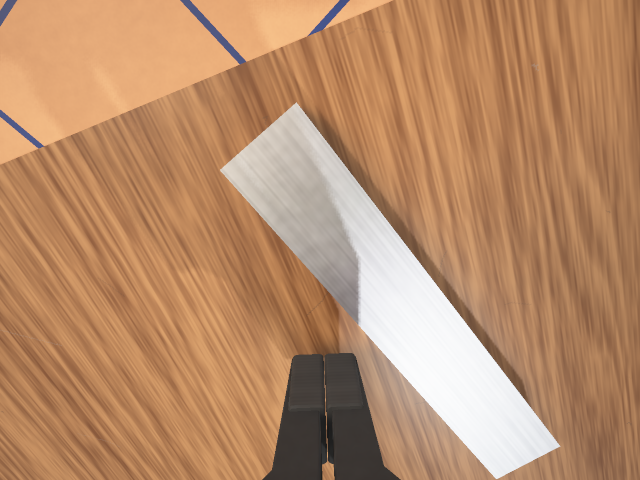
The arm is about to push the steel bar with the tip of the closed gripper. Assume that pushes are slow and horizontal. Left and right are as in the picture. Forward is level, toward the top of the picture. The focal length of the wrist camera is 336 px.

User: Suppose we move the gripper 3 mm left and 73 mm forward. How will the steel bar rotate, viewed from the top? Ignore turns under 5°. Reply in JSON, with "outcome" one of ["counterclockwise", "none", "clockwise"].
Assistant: {"outcome": "clockwise"}

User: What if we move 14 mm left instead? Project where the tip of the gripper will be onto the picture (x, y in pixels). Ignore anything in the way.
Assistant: (280, 381)

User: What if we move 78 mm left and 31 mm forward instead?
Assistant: (59, 297)

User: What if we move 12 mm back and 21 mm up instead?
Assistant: (326, 468)

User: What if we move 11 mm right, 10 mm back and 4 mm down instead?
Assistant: (356, 394)
